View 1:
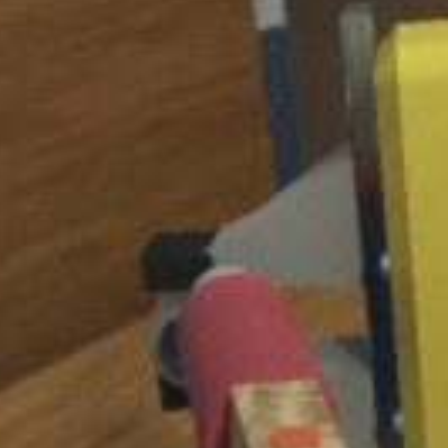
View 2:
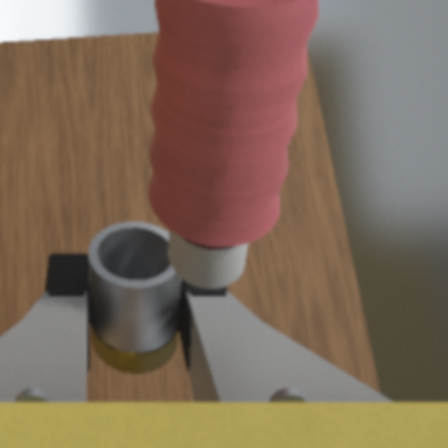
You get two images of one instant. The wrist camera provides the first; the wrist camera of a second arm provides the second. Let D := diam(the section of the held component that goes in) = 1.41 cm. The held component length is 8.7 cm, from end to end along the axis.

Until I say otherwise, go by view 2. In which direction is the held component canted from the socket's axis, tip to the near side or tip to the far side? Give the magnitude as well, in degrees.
8° to the far side

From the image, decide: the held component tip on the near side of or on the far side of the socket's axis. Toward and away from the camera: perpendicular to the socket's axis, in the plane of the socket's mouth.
Near side

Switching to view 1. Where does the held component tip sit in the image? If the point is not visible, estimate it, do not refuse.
(224, 297)

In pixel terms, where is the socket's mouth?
(194, 347)

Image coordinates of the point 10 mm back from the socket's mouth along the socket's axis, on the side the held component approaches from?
(192, 368)

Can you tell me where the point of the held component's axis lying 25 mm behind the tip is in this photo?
(242, 349)

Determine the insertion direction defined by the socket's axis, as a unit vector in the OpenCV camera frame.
[-0.04, -0.24, 0.97]

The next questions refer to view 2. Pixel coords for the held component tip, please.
(205, 258)

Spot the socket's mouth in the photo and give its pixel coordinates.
(135, 252)

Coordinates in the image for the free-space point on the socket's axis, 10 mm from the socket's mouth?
(135, 212)

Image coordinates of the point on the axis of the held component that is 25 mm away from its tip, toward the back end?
(217, 155)

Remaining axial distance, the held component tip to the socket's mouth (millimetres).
5.2 mm

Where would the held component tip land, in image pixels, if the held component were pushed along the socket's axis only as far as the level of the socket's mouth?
(204, 279)

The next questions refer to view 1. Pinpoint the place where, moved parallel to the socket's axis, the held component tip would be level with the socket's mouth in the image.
(224, 287)

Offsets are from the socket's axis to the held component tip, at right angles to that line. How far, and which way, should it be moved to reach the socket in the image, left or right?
5.7 mm left
